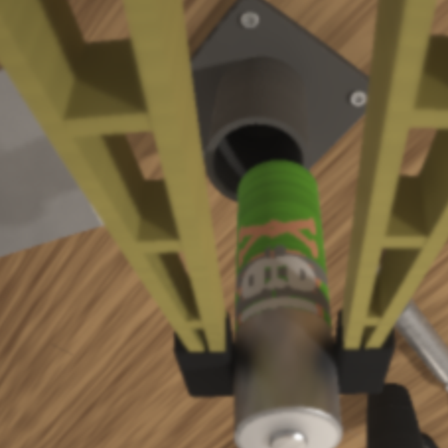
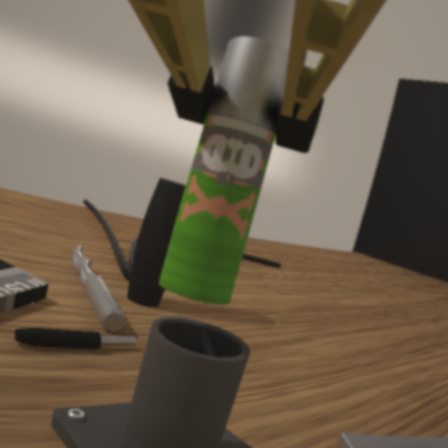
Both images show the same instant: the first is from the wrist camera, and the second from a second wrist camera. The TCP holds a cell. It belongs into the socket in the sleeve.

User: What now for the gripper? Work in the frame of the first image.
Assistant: Swing the cell's tail end 5° to the near side, pivoting on its tip. Move the cell 5.0 mm left and 1.4 mm to the near side. Then guide it straight in.
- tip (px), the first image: (278, 191)
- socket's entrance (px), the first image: (257, 163)
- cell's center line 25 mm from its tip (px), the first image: (280, 268)
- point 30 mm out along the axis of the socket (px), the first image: (253, 239)
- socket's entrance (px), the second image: (201, 337)
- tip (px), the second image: (194, 294)
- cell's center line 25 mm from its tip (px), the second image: (220, 198)
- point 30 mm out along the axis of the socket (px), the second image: (234, 224)
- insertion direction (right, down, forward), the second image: [-0.28, 0.95, -0.11]
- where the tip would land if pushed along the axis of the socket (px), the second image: (184, 329)
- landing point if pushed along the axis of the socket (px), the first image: (278, 168)
